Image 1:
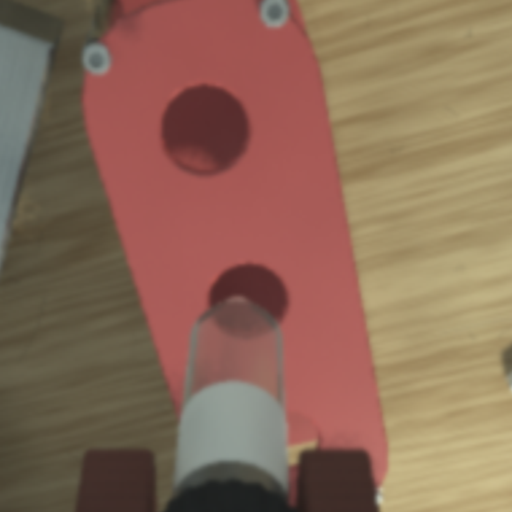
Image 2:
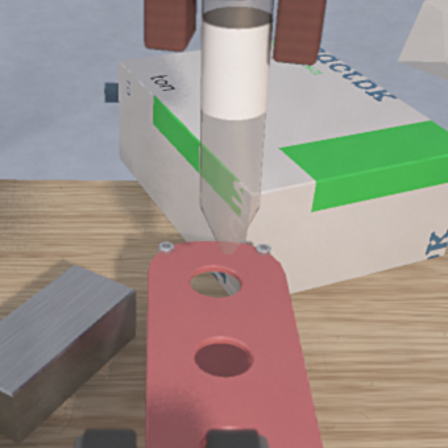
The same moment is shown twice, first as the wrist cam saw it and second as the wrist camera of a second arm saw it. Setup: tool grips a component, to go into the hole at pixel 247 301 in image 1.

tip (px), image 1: (237, 306)
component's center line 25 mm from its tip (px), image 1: (234, 384)
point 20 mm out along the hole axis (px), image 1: (252, 353)
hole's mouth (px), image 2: (223, 356)
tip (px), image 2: (227, 250)
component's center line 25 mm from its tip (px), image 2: (231, 155)
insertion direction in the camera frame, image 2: [-0.03, 0.75, 0.66]
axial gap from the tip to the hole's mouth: 0.0245 m
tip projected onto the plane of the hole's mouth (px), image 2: (220, 327)
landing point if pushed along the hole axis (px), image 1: (233, 244)

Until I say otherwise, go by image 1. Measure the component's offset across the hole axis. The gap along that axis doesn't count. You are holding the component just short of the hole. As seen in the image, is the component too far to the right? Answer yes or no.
No

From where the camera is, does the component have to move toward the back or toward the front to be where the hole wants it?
back

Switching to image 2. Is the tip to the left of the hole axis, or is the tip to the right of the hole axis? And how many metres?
0.0015 m left

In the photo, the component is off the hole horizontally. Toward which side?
The left side

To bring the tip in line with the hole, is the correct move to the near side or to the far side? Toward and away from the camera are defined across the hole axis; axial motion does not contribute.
near side
